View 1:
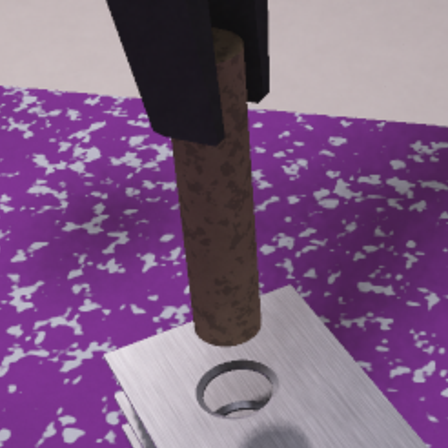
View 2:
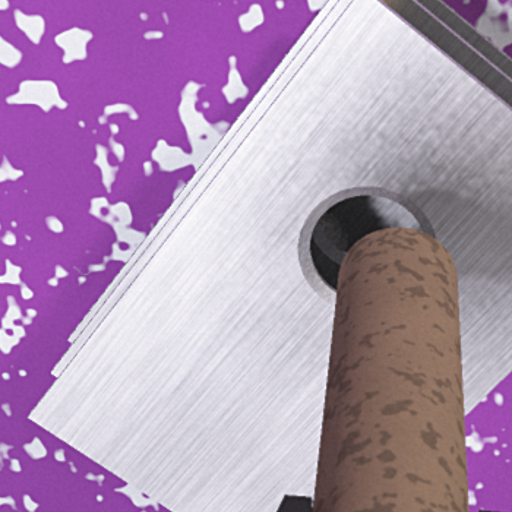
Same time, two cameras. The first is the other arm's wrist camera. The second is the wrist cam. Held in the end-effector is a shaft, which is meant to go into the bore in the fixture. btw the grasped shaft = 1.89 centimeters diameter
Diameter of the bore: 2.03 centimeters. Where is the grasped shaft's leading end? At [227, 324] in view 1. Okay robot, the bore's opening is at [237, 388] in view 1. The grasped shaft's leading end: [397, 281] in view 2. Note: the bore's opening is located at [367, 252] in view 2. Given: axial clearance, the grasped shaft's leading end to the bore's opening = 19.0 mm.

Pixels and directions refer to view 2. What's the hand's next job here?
Swing the shaft's rear end 2.0° to the near side, pivoting on its leading end. Move the shaft 5.5 mm left and 4.2 mm to the far side. Then guide it straight in.
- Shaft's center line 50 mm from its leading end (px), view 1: [213, 174]
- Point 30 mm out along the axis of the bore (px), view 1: [226, 309]
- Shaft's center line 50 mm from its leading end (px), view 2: [392, 466]
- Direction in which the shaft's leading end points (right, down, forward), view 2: [0.07, -0.56, 0.83]
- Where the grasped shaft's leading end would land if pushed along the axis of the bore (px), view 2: [400, 232]
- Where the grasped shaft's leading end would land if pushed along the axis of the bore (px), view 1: [235, 372]

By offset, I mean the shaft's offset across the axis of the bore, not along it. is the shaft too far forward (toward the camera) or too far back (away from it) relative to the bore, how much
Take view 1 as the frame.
too far back, 6.9 mm

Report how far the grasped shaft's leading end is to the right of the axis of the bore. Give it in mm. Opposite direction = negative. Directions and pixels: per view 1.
-0.1
